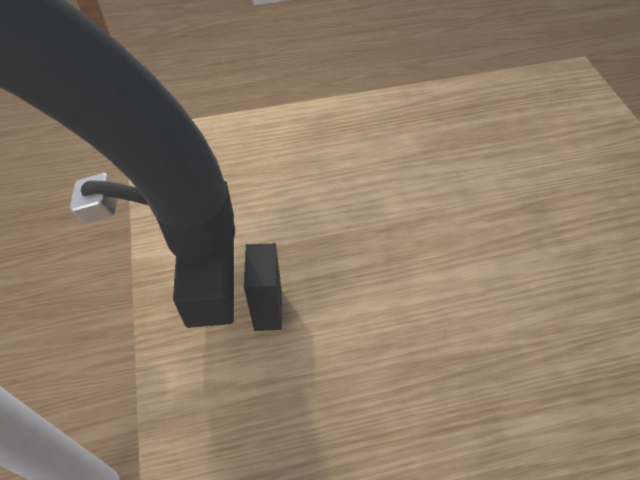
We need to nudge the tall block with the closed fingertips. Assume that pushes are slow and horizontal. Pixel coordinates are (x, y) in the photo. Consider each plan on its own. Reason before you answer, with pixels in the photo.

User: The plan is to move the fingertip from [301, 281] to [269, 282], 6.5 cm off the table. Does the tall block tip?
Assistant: Center of mass: [264, 289]
The push is 6.5 cm up, and the edge of the base is 1.6 cm past the center of mass.
Tipping takes table friction over about 0.2, and most tables have more.
Answer: Yes

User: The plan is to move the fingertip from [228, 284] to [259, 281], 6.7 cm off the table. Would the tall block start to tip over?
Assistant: Center of mass: [264, 289]
The push is 6.7 cm up, and the edge of the base is 1.6 cm past the center of mass.
Tipping takes table friction over about 0.2, and most tables have more.
Answer: Yes.
